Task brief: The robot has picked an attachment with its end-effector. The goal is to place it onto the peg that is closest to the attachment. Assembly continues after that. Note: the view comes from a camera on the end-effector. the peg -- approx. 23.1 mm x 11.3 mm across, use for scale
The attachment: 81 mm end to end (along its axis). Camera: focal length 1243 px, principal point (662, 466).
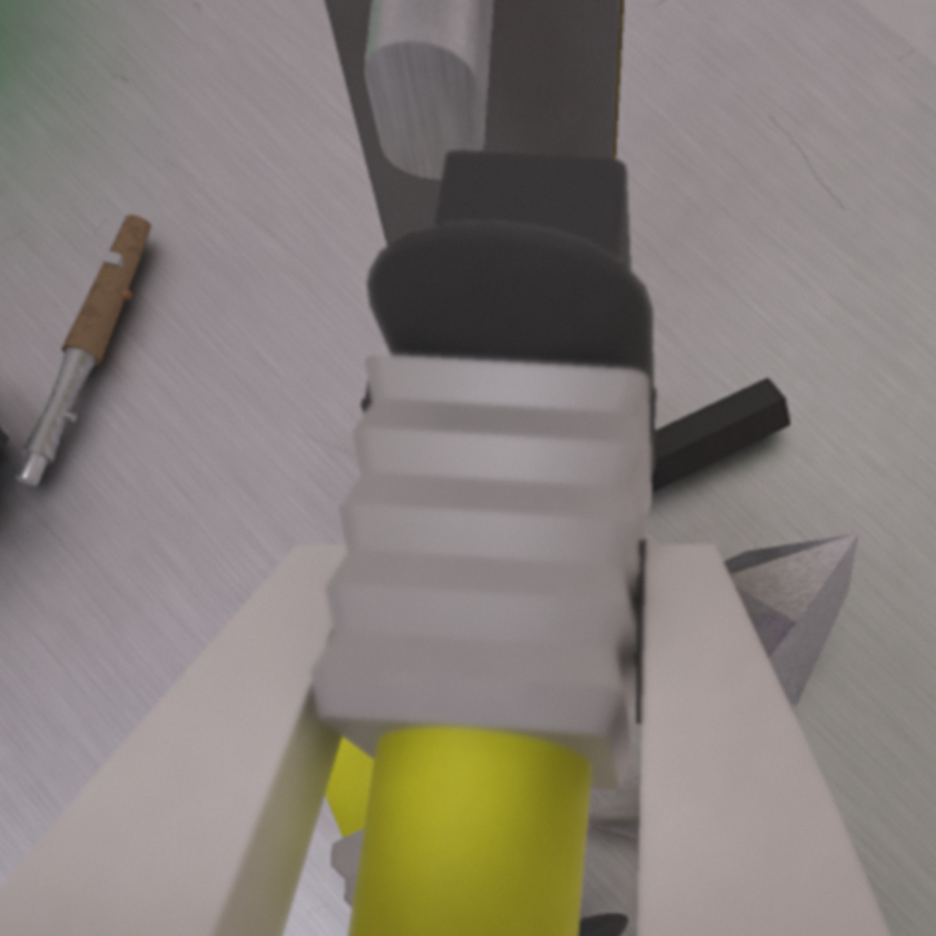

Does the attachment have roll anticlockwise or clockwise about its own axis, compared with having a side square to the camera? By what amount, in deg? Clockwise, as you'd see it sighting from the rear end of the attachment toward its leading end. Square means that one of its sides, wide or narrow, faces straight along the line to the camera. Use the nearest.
9 degrees anticlockwise
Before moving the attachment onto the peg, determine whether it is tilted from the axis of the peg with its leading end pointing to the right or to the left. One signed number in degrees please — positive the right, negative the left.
4
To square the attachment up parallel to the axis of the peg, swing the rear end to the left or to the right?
right
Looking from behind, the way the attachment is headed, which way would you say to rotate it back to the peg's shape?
Clockwise.
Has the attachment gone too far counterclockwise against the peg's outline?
Yes
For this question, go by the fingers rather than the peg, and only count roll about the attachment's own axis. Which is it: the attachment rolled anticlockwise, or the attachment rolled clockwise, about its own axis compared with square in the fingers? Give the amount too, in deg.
0 degrees
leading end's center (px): (548, 237)
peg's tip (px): (426, 115)
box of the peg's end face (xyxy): [364, 41, 483, 178]
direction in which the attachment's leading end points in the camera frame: [0.06, -0.92, 0.38]
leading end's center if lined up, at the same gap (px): (417, 224)
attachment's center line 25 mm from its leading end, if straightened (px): (539, 456)
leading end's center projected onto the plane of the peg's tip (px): (552, 129)
